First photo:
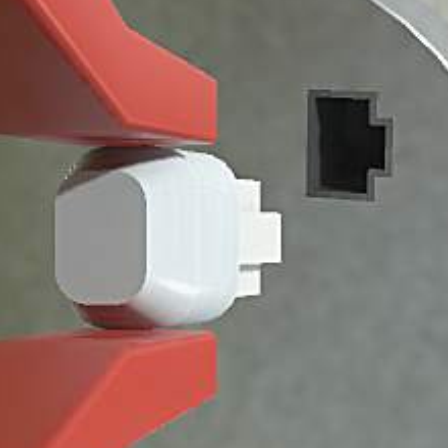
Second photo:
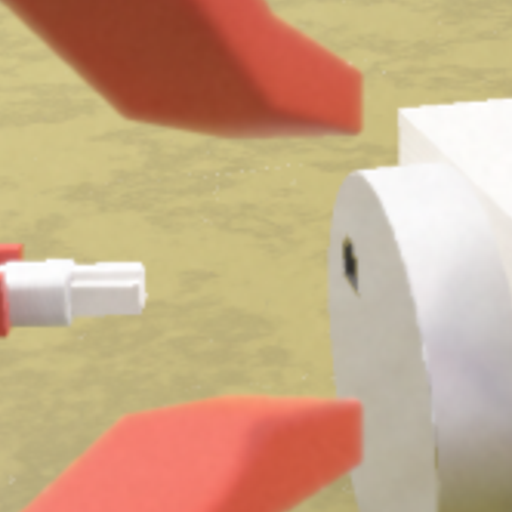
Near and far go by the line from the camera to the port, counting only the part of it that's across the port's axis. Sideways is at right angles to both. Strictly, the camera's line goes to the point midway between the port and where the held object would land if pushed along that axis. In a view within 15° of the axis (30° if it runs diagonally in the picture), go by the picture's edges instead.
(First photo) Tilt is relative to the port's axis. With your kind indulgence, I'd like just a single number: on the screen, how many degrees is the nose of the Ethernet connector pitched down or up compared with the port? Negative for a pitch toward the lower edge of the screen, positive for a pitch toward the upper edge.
-8.8°
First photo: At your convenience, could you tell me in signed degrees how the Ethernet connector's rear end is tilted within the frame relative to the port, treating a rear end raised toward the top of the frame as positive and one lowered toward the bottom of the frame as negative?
+8.8°
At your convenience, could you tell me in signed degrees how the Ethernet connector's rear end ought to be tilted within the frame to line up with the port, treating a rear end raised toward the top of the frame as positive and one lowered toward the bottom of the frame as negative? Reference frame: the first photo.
-8.8°
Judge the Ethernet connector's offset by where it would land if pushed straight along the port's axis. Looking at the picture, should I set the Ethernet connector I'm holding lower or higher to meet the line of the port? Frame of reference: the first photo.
higher
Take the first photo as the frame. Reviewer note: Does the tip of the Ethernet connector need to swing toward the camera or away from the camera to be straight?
The tip needs to swing 6.6° toward the camera.
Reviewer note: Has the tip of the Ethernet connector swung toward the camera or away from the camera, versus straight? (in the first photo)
The tip has swung 6.6° away from the camera.
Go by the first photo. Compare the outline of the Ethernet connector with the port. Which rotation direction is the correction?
Clockwise
